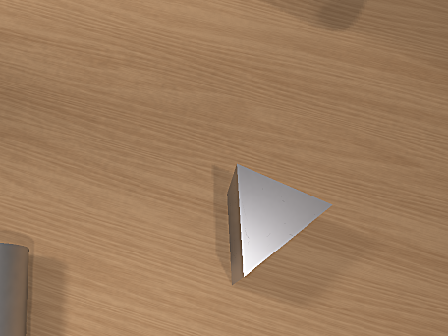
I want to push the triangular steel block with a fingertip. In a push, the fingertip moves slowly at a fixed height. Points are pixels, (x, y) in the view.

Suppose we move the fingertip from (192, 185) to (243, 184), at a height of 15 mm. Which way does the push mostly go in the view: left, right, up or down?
right

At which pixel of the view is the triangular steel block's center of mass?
(261, 225)

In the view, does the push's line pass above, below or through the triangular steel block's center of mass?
Above it

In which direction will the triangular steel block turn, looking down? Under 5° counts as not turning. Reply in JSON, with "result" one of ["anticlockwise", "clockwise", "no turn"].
{"result": "clockwise"}
